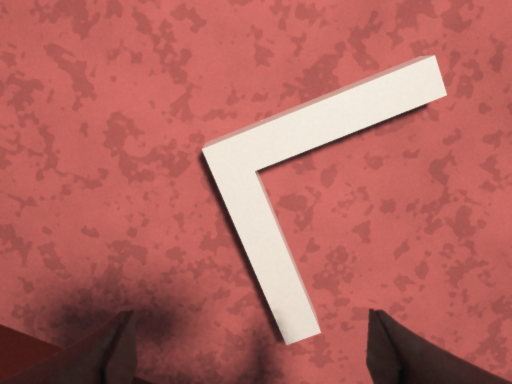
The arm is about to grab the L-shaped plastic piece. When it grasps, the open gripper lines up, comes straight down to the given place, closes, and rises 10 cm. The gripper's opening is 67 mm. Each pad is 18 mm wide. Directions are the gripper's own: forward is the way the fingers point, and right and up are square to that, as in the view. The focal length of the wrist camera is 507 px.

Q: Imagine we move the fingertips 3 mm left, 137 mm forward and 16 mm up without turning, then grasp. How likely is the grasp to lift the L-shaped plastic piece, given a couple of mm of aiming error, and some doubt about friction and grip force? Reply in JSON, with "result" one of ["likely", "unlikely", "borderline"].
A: {"result": "borderline"}

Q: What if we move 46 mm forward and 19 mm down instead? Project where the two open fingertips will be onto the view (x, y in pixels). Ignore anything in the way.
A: [165, 320] and [338, 319]

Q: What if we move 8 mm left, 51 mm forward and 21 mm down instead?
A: [146, 317] and [315, 317]
